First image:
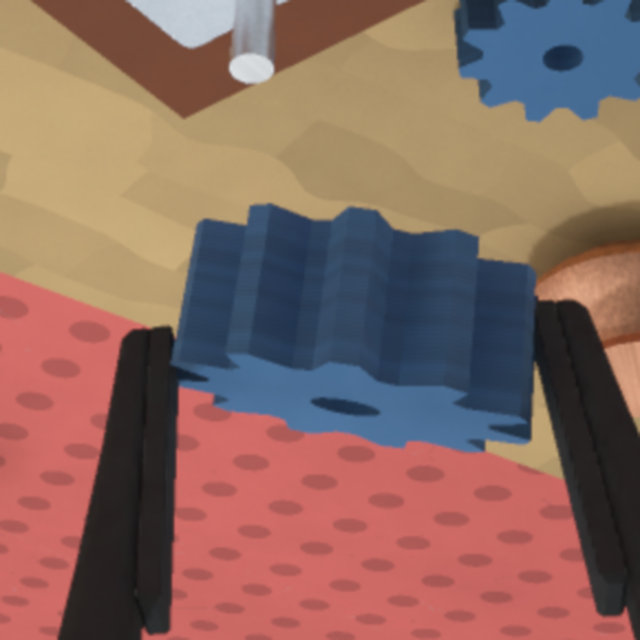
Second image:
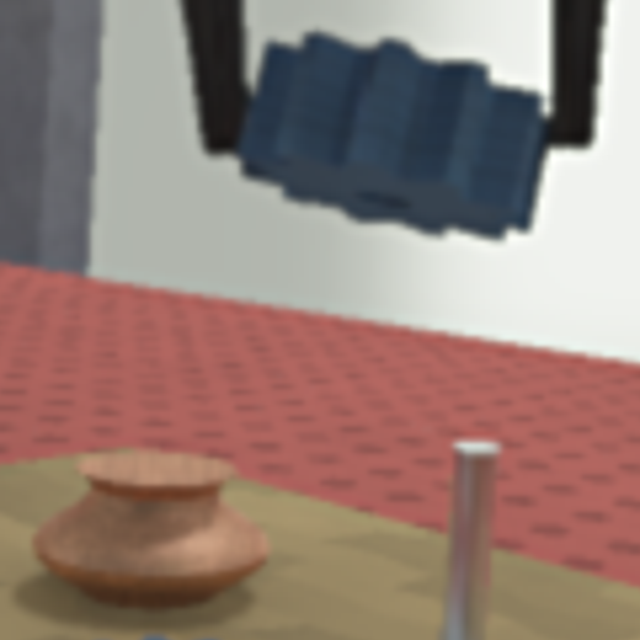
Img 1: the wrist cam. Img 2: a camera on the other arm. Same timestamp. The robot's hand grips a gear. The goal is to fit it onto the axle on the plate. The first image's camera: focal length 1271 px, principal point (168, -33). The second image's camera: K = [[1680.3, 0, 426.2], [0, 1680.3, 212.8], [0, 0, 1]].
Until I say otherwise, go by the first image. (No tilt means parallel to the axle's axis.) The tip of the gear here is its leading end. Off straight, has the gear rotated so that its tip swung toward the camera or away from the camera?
Toward the camera
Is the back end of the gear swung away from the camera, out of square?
Yes
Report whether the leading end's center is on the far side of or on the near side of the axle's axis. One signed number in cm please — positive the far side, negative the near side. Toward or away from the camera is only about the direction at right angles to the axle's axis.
-0.2
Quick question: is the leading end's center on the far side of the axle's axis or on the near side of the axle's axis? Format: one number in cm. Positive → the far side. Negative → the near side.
-0.2
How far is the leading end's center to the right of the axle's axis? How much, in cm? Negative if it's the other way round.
1.2
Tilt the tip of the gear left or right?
Left
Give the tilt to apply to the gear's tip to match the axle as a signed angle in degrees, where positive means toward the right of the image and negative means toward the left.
-6°
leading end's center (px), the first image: (361, 266)
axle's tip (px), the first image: (251, 68)
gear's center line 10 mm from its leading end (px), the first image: (349, 368)
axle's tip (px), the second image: (476, 446)
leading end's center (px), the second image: (383, 200)
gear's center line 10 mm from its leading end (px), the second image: (402, 115)
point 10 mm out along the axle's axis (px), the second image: (482, 359)
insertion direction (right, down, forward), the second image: [-0.07, 1.00, 0.05]
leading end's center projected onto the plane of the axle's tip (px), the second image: (366, 439)
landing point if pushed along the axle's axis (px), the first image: (358, 60)
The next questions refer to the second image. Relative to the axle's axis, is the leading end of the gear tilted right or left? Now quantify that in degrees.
left, 8°
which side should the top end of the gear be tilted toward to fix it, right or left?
left
